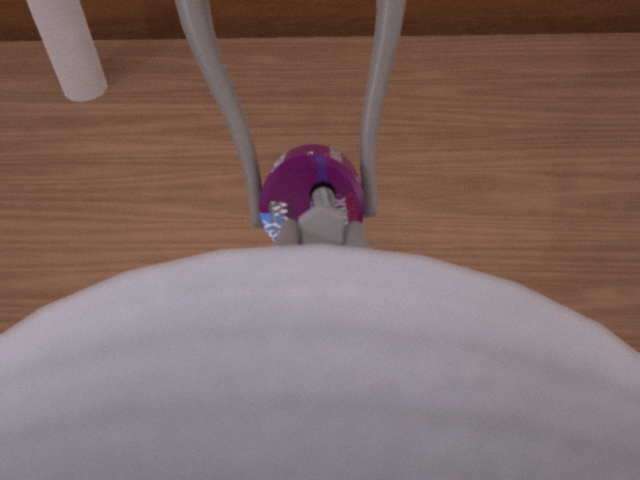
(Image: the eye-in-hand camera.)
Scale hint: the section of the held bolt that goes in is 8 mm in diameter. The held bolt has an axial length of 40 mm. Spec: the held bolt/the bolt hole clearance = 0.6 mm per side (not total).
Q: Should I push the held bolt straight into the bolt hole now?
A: Yes. It's lined up and straight, so push it straight in.

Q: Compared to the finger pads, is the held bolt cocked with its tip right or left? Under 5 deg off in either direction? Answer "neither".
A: neither
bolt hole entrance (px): (322, 194)
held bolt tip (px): (323, 198)
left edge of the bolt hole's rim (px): (309, 194)
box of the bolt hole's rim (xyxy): [309, 181, 336, 207]
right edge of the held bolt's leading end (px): (334, 198)
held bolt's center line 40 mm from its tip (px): (322, 232)
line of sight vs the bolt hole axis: 13 deg
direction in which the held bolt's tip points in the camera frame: [0.01, -0.30, 0.96]
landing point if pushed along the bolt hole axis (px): (323, 195)
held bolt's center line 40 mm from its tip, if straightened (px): (322, 231)
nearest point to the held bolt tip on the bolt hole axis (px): (322, 197)
